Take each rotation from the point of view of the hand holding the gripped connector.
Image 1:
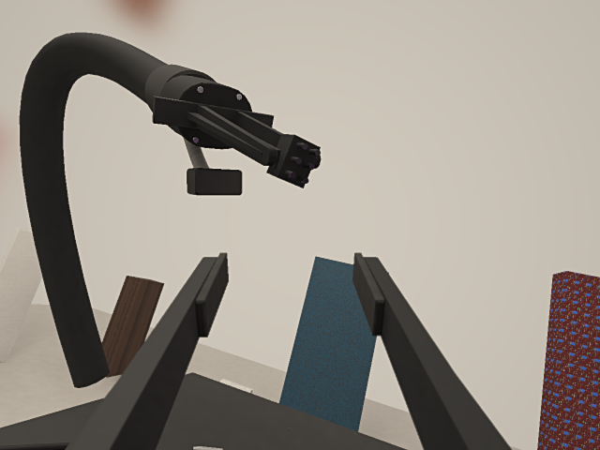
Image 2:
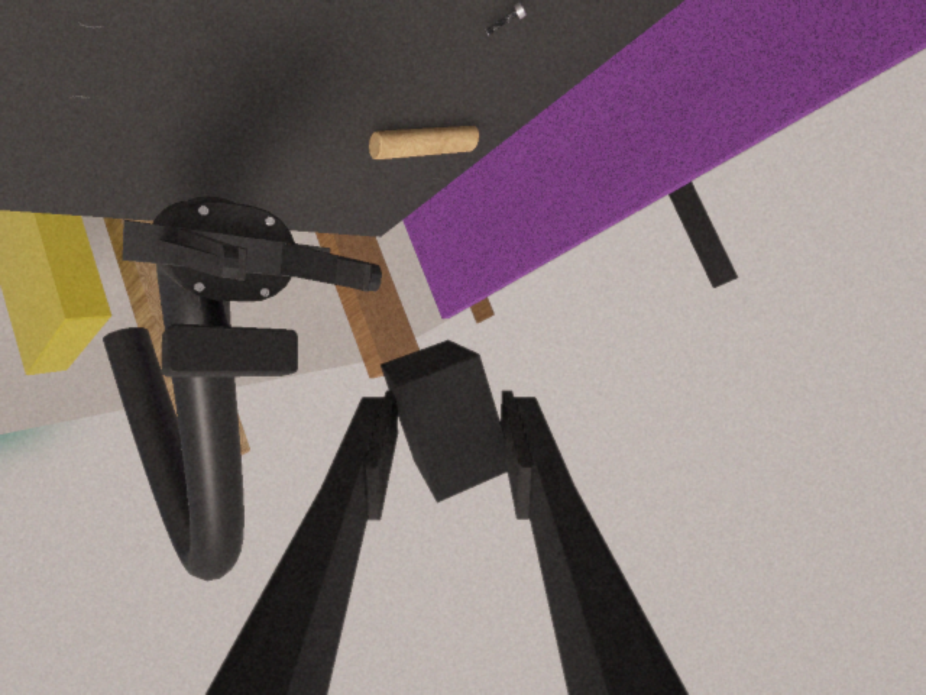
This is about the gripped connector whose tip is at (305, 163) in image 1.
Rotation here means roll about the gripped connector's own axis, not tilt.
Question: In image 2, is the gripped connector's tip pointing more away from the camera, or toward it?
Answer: Away
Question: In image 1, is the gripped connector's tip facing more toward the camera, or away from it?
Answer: Toward
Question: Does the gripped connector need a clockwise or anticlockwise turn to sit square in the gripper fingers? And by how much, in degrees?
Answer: Clockwise, 18°
